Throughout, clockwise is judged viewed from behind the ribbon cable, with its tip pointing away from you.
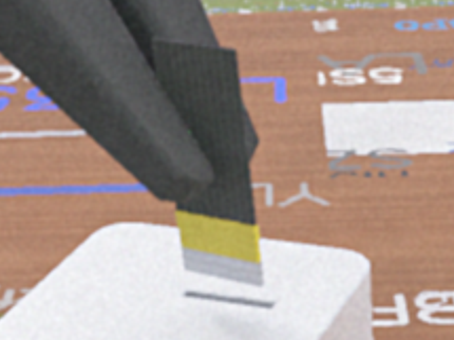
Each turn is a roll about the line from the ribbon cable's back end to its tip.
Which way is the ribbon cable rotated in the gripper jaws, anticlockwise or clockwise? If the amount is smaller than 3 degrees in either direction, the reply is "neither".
anticlockwise
